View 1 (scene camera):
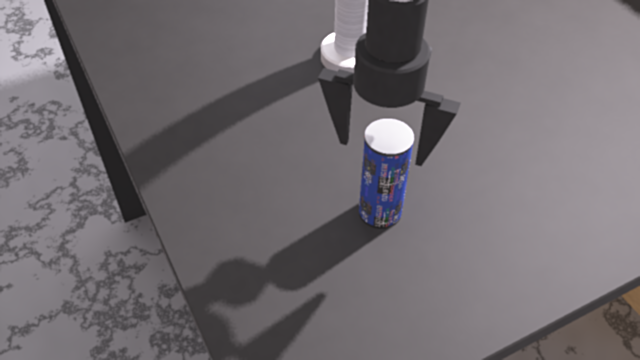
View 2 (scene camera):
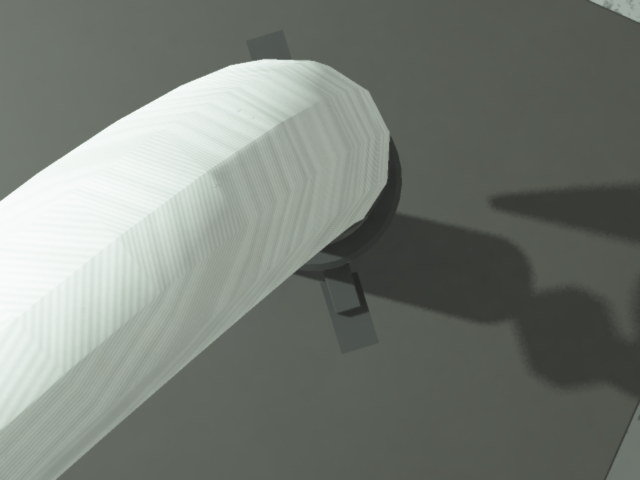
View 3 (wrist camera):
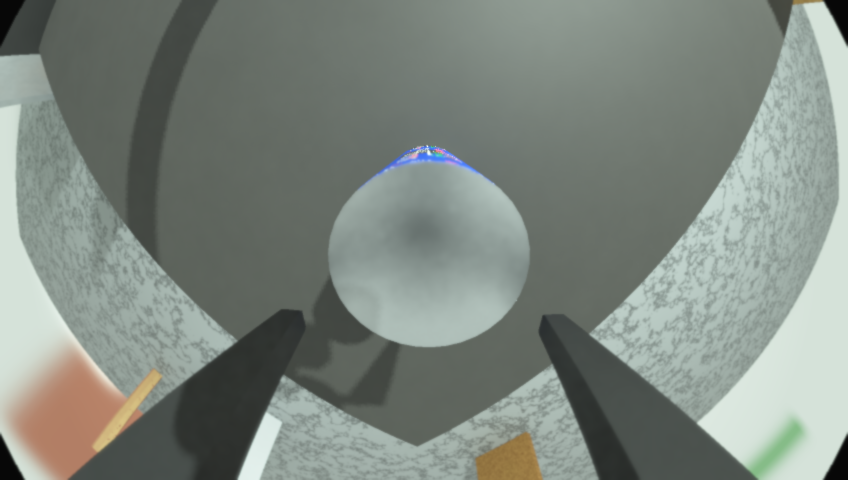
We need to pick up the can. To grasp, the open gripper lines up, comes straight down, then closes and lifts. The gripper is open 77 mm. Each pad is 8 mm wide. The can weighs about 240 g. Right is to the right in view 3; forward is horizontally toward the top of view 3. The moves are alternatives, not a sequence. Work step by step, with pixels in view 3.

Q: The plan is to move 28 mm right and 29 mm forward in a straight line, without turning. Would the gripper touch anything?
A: Path of the gripper's tip: (422, 325) to (524, 236)
Height above the table: 128 mm to 128 mm
After 21 mm, a finger hits the can at (331, 275).
Answer: Yes.

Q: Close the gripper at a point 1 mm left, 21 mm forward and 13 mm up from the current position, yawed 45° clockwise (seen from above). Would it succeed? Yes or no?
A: Open fingertips: (294, 170) and (508, 365)
Their height above the table: 141 mm
Way in: clear.
Between the pads: nothing. They close 7 mm short of it.
Answer: No

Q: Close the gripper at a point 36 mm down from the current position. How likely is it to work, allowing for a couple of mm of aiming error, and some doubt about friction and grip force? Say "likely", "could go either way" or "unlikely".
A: Open fingertips: (333, 270) and (512, 273)
Their height above the table: 92 mm
Way in: clear.
The fingers overlap it by 42 mm from their tips.
They meet a corner or a slope.
That's too steep for friction to hold.
Answer: unlikely
